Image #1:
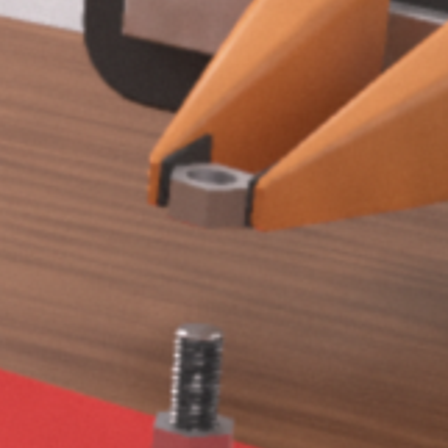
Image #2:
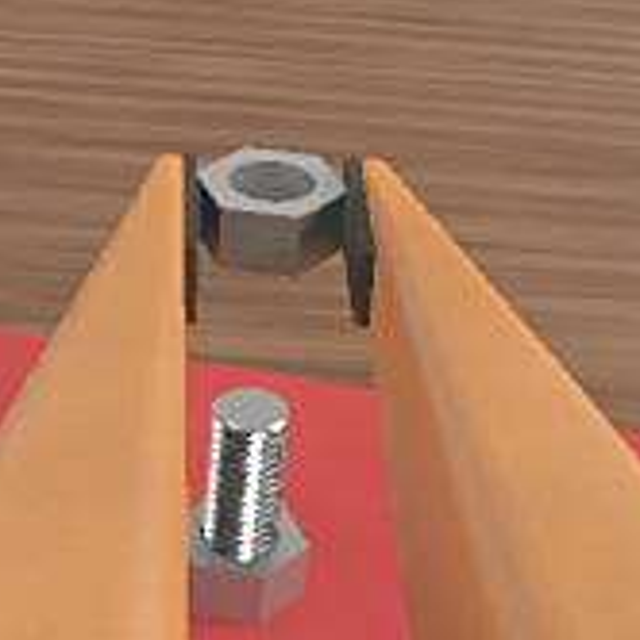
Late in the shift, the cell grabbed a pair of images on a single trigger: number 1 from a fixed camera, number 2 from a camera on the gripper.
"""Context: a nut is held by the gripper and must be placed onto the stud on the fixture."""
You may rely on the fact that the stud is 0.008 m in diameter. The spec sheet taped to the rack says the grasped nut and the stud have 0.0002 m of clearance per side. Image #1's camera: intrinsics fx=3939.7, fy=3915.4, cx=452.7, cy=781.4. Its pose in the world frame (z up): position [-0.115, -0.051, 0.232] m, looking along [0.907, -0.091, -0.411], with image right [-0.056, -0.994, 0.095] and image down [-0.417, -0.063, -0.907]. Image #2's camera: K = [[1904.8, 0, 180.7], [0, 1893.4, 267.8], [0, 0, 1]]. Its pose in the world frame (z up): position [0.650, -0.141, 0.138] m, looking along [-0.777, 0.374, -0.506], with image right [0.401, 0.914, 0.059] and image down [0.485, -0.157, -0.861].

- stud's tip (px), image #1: (200, 330)
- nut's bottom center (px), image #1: (208, 216)
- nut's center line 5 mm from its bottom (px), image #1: (211, 187)
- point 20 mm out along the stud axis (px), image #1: (209, 213)
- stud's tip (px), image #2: (251, 408)
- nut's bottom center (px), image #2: (267, 242)
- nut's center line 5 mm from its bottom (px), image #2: (270, 197)
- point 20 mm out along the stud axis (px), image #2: (268, 239)
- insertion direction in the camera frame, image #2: [-0.06, 0.86, 0.51]
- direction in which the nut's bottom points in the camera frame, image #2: [-0.03, 0.86, 0.51]
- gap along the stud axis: 19.5 mm
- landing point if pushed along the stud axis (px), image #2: (252, 407)
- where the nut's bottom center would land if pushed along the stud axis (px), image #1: (200, 330)
